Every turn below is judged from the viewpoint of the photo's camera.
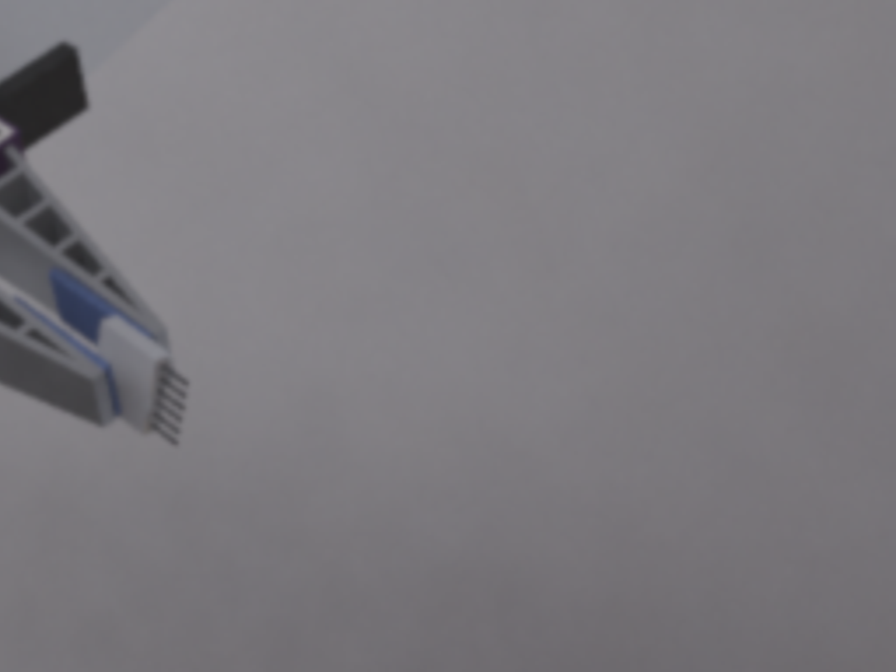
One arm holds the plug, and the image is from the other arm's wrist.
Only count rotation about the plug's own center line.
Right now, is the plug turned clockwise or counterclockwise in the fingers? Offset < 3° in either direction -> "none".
clockwise
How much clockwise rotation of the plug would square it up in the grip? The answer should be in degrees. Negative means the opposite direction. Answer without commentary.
-19
